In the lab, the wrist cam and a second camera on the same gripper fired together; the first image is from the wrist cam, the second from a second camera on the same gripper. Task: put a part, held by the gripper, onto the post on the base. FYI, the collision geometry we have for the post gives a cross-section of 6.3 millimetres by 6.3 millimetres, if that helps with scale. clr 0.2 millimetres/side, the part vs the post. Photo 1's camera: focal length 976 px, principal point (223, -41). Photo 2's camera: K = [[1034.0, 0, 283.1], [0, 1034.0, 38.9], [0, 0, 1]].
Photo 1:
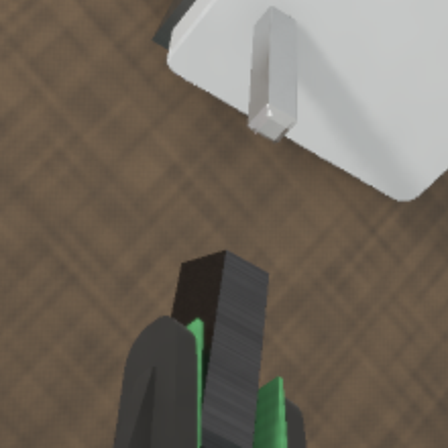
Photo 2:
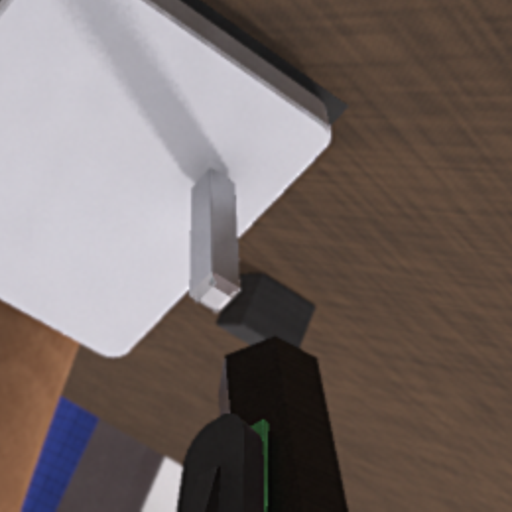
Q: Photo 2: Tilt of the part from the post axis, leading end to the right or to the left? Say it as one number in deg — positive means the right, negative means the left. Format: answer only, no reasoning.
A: -3
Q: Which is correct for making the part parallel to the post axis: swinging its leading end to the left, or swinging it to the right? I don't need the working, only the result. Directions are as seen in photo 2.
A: Right
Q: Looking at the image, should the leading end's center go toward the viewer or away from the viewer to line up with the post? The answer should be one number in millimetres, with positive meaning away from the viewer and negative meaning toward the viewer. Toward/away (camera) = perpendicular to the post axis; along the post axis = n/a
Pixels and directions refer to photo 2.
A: 7.8
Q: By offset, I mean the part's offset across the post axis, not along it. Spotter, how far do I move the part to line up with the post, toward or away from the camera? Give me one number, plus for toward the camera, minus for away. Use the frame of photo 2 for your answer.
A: -7.8 mm
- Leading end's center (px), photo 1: (224, 284)
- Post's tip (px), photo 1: (272, 129)
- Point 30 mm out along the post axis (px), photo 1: (268, 264)
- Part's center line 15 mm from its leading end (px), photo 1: (211, 369)
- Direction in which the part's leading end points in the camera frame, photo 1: [0.11, -0.48, 0.87]
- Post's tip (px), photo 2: (214, 297)
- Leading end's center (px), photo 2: (267, 374)
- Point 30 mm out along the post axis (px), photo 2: (216, 440)
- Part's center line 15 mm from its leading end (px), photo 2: (279, 462)
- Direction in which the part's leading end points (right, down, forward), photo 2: [-0.12, -0.46, 0.88]
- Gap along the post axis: 26.1 mm
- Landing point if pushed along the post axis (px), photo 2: (258, 257)
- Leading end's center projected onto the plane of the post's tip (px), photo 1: (233, 167)
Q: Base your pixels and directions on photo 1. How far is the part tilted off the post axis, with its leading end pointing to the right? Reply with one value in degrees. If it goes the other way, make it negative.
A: 3
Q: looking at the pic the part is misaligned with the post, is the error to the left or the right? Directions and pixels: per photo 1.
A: to the left
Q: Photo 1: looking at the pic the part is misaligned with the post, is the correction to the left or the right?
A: to the right
